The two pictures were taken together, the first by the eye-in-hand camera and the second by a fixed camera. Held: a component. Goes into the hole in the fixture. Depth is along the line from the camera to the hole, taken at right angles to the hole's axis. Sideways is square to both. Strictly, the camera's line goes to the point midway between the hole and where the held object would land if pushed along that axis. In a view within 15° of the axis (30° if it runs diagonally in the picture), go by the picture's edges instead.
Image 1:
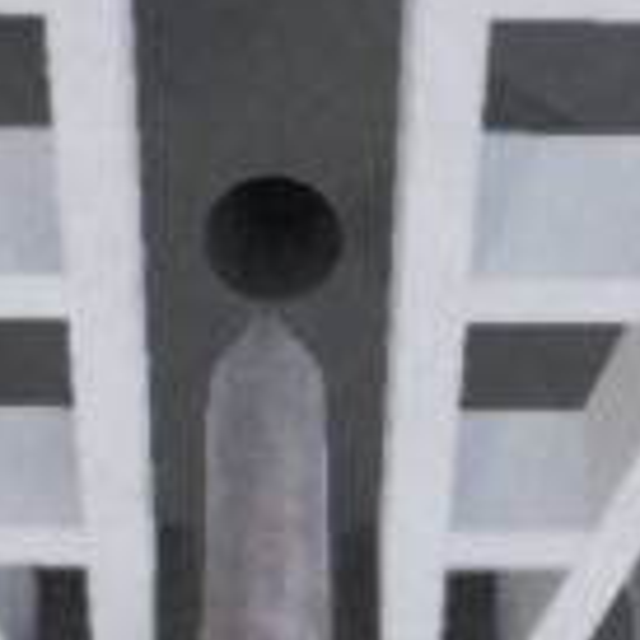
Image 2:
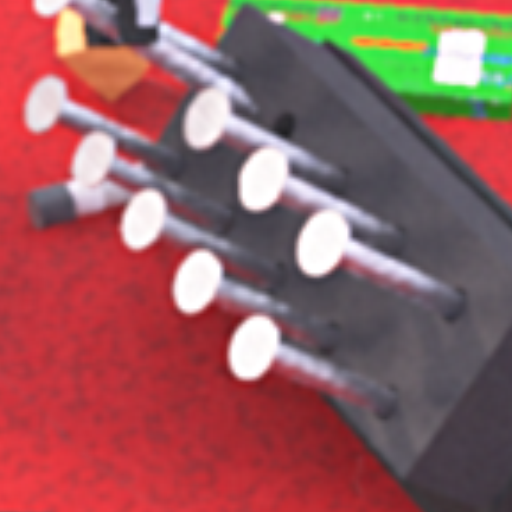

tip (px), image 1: [267, 317]
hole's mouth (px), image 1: [272, 239]
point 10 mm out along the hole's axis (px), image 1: [269, 329]
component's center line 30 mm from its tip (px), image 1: [266, 594]
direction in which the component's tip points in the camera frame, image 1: [-0.03, -0.58, 0.81]
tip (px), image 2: [257, 114]
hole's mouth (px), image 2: [283, 127]
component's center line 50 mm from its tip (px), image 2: [104, 17]
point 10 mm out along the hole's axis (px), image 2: [254, 112]
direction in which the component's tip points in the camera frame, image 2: [0.62, 0.20, 0.76]
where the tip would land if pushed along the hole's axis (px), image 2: [283, 127]
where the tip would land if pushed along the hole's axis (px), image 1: [270, 239]

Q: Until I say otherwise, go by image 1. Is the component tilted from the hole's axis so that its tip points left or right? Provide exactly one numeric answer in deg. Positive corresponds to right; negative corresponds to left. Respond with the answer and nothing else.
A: -1
